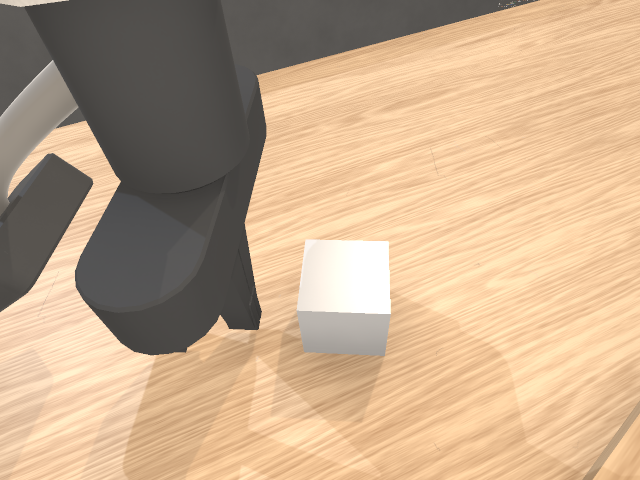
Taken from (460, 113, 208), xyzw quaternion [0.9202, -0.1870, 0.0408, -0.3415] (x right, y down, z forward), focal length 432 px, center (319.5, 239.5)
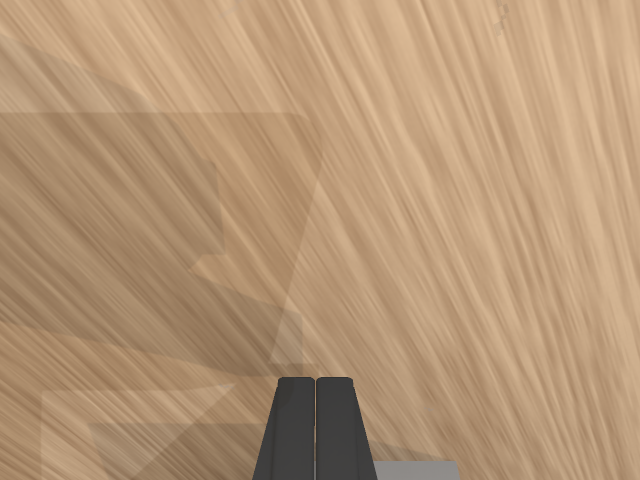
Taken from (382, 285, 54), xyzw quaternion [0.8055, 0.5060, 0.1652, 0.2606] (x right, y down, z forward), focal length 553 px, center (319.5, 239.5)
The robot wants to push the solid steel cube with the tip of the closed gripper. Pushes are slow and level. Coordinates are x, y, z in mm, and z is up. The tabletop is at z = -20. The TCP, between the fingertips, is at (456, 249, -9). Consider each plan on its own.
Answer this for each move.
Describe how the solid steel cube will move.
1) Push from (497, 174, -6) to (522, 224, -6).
It slides, and turns counterclockwise by about 20° (seen from above).
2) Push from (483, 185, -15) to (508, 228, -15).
It slides along with almost no turn.
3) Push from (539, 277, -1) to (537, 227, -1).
It slides, and turns clockwise by about 40° (seen from above).
